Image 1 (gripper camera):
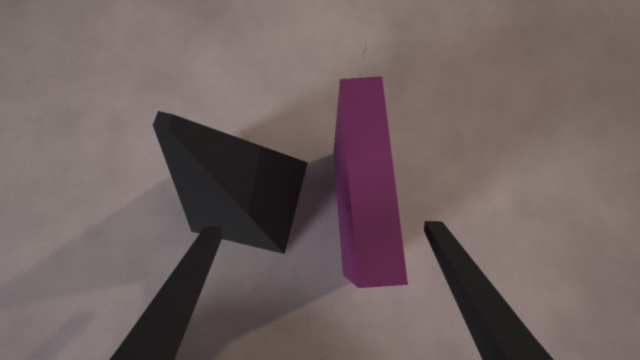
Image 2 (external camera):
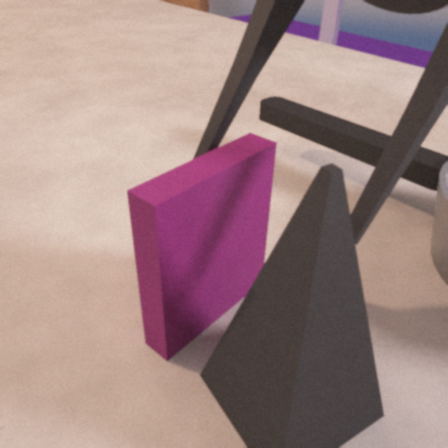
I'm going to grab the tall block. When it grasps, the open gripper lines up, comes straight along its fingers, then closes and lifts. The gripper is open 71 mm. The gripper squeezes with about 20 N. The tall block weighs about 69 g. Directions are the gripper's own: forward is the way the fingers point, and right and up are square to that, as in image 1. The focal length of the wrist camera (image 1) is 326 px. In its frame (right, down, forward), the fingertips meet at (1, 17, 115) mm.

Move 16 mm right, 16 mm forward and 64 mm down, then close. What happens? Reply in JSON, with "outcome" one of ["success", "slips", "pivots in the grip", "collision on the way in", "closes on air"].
{"outcome": "closes on air"}

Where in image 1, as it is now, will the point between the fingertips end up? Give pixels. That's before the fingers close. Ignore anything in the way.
(358, 317)

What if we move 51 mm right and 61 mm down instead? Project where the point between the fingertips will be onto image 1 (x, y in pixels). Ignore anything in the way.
(442, 342)
